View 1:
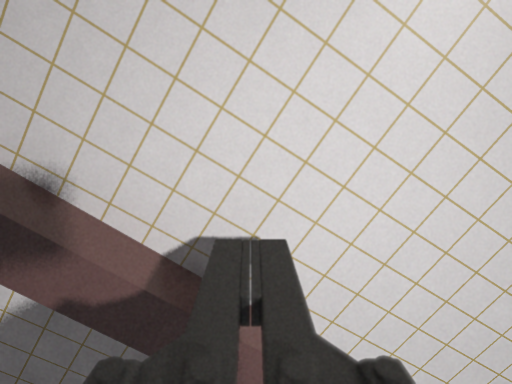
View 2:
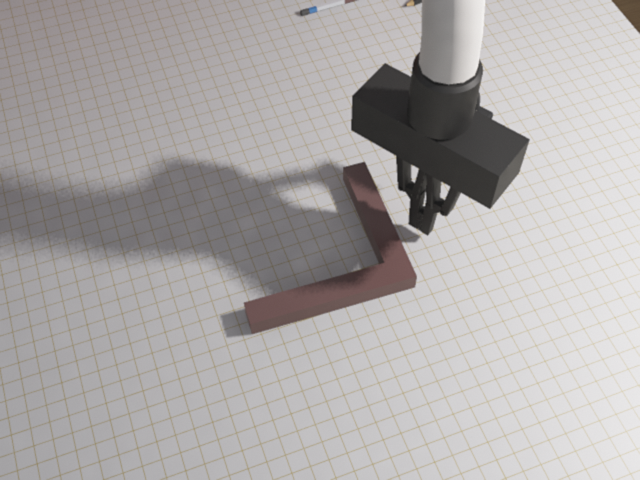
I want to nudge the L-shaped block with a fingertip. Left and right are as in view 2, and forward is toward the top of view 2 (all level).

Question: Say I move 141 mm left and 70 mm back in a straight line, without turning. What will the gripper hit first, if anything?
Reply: The L-shaped block
